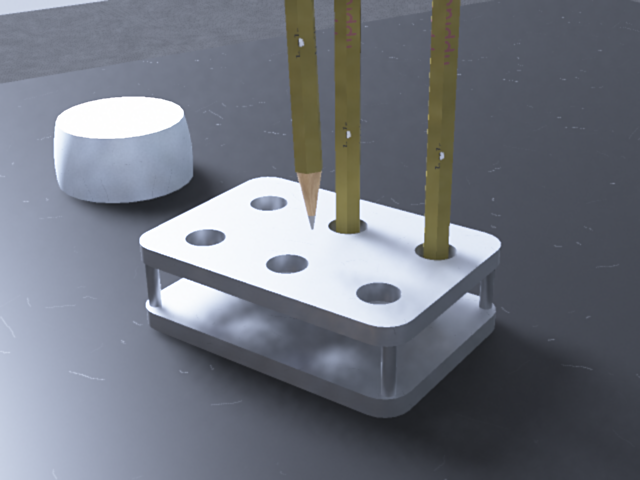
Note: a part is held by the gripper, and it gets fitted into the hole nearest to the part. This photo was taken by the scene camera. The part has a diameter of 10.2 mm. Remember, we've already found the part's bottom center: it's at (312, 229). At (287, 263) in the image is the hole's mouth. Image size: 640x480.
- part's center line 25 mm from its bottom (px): (308, 159)
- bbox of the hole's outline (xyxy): [265, 254, 308, 273]
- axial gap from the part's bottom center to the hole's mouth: 11.8 mm
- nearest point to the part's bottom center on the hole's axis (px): (286, 233)
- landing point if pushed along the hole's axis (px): (312, 259)
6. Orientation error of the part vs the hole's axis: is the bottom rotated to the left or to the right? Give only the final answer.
right
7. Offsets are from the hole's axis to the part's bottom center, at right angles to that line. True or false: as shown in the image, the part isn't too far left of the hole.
True
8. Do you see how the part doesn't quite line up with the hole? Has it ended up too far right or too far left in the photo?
It's ended up too far right.
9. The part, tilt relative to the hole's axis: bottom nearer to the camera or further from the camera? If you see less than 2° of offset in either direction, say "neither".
nearer
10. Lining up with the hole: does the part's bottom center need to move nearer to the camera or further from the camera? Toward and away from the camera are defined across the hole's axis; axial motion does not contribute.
nearer
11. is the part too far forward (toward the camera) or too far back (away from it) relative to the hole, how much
too far back, 2.9 mm
